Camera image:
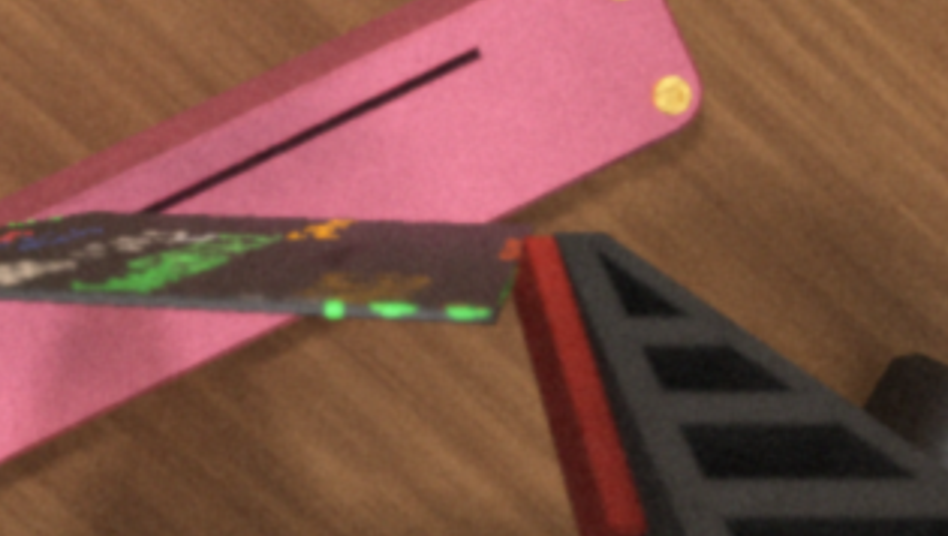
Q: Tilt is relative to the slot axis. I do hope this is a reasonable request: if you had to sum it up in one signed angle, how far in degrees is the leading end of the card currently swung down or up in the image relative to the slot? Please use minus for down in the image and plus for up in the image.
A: -5°

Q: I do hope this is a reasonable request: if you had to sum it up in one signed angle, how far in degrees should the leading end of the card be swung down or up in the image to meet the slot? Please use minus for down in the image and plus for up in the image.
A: +5°

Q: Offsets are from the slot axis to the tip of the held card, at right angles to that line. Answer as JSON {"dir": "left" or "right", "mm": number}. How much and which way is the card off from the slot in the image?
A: {"dir": "left", "mm": 2}

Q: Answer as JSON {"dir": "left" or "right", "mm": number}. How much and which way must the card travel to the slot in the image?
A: {"dir": "right", "mm": 2}

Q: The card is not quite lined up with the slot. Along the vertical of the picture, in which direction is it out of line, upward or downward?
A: Downward

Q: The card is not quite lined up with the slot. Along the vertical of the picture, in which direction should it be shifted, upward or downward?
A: Upward

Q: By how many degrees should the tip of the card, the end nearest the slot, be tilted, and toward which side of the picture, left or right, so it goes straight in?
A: 20° to the left

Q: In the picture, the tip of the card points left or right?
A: right

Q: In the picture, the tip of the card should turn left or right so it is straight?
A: left

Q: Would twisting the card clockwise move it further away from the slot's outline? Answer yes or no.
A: Yes

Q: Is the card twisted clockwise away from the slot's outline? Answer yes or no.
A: Yes
